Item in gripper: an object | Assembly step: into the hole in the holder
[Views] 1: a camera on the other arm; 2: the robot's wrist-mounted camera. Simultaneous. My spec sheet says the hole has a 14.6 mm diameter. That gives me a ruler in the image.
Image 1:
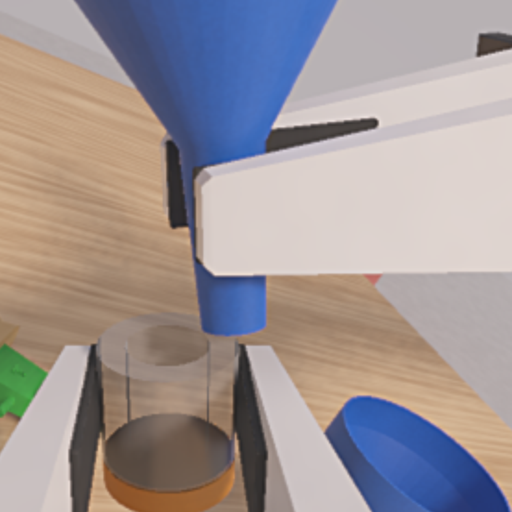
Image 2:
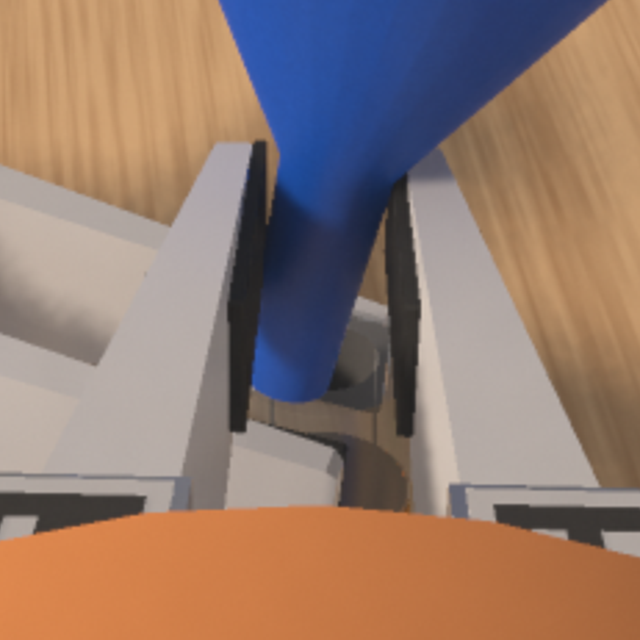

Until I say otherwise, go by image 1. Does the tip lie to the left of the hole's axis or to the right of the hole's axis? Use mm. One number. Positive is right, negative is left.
11
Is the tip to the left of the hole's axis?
no
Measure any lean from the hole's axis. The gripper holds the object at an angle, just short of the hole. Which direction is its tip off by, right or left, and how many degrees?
Right, 5 degrees
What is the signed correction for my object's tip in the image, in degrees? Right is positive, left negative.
-5°
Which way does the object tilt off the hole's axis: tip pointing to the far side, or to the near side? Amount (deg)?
11 degrees to the near side
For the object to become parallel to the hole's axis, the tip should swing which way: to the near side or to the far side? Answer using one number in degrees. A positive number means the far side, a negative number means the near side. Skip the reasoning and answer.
11
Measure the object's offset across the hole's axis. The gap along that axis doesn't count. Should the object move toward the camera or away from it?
away
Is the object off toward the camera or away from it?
toward
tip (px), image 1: [233, 326]
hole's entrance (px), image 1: [167, 344]
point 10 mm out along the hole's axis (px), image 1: [167, 292]
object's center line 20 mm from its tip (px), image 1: [225, 207]
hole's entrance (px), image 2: [324, 357]
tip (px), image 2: [286, 375]
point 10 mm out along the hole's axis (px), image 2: [324, 293]
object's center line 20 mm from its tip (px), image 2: [320, 237]
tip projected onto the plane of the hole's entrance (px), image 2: [286, 405]
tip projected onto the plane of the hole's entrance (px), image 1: [232, 349]
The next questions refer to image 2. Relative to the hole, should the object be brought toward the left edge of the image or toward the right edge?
It should be brought toward the right edge.
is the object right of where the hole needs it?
no
